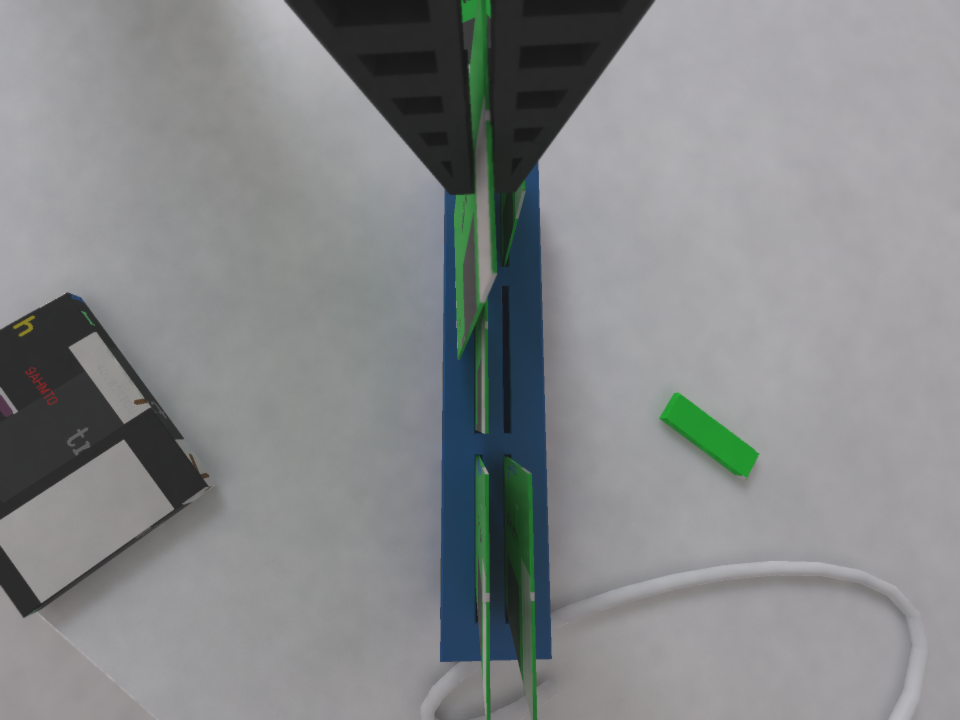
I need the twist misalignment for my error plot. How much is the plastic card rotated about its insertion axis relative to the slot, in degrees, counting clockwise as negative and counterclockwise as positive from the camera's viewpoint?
2°

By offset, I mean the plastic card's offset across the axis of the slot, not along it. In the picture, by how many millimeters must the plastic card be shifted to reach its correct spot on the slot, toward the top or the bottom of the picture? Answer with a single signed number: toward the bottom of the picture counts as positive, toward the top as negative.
+25.0 mm

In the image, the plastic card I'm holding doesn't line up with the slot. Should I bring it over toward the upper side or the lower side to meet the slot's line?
lower

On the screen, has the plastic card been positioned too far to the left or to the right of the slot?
It has been positioned too far to the left.

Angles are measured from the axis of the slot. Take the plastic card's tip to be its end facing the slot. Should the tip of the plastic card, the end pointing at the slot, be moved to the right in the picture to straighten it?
Yes
